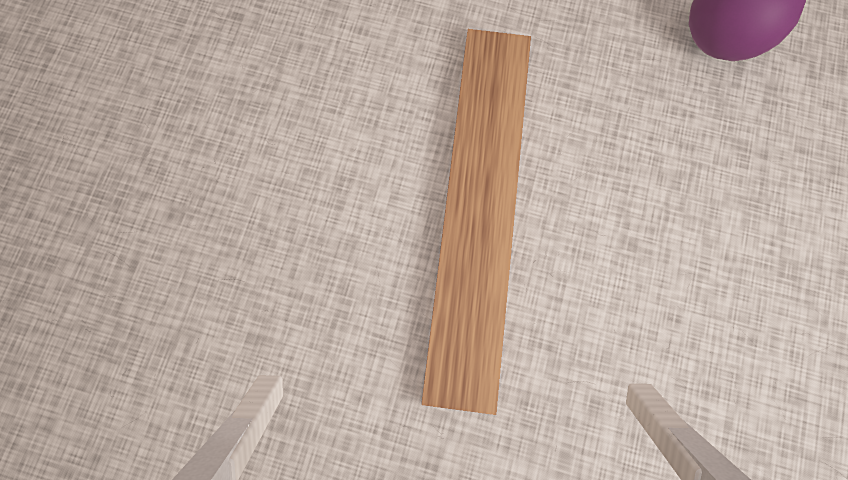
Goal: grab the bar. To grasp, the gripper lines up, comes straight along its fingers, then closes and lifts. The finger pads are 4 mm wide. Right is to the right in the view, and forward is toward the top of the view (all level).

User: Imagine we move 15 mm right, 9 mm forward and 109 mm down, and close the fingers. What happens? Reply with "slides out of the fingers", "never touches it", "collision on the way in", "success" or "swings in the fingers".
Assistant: success

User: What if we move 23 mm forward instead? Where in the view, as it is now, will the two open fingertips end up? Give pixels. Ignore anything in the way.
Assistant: (287, 304) and (619, 312)

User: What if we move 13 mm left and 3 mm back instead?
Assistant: (237, 397) and (582, 405)

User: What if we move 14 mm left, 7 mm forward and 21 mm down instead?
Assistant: (259, 356) and (554, 362)

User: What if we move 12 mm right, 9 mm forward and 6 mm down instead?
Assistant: (332, 352) and (655, 359)

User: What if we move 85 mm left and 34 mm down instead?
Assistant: (71, 375) and (346, 381)

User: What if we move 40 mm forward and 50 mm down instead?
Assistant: (324, 270) and (564, 275)

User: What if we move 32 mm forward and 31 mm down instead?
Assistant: (313, 286) and (582, 292)
